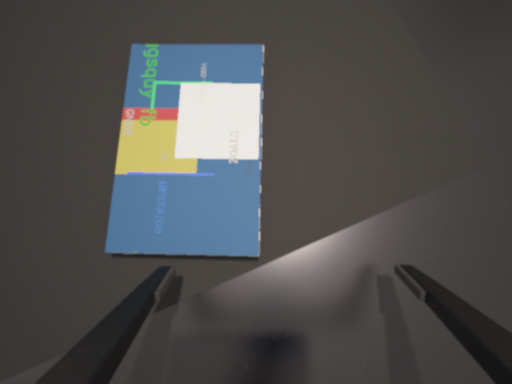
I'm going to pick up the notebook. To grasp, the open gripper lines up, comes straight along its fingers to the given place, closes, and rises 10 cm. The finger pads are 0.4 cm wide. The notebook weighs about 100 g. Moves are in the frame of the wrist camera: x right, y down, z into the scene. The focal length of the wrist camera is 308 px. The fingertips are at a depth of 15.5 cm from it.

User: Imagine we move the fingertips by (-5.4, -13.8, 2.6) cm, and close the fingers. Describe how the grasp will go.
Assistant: The fingers miss it, and close on air.
